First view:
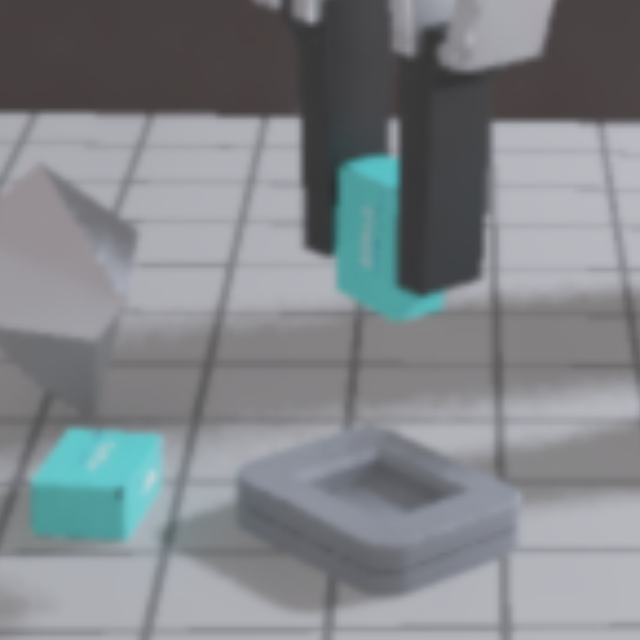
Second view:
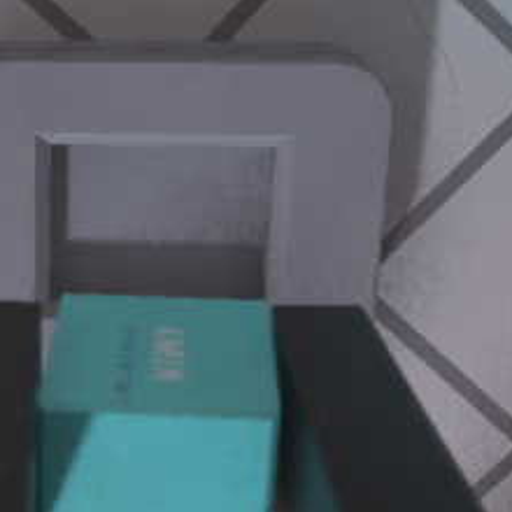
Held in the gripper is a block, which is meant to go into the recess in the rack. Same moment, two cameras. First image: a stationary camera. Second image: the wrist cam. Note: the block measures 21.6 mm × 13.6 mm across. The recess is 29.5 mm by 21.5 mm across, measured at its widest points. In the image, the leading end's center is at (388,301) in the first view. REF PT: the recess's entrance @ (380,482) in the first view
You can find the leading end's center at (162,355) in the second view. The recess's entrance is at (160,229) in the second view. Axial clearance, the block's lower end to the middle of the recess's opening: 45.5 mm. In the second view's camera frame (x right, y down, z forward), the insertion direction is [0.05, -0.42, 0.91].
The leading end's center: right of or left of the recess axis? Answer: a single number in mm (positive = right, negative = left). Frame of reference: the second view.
-1.9
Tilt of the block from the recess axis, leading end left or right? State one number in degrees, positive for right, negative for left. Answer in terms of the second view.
4.0
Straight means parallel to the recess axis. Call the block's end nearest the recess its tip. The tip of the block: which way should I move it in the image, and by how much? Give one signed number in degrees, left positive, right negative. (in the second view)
4.0°
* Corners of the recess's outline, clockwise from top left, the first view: (302,475), (375,450), (458,490), (384,516)
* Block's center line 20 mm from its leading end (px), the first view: (393,219)
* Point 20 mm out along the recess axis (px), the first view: (380,403)
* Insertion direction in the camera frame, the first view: [-0.06, 0.95, 0.31]
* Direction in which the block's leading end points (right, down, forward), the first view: [-0.12, 0.93, 0.35]
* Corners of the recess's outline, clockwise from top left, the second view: (50,148), (277,150), (266,307), (48,304)
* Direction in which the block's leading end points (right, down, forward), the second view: [0.12, -0.42, 0.90]
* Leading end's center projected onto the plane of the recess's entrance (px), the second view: (146,232)
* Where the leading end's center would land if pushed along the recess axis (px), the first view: (387,484)
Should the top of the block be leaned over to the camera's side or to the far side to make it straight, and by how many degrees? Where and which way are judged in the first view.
To the far side, 3.1 degrees.
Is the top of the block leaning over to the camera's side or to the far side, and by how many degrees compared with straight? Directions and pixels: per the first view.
To the camera's side, 3.1 degrees.
